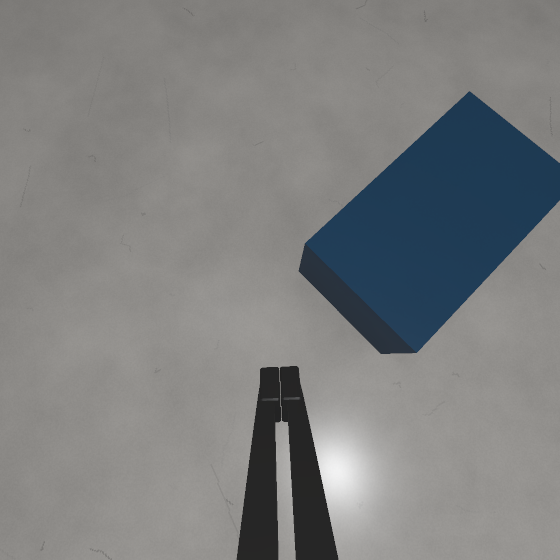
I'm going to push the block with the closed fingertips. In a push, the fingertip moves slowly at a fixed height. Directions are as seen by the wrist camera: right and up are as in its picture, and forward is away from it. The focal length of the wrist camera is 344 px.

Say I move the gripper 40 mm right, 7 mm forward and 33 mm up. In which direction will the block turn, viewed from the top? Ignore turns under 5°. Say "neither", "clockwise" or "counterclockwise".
neither
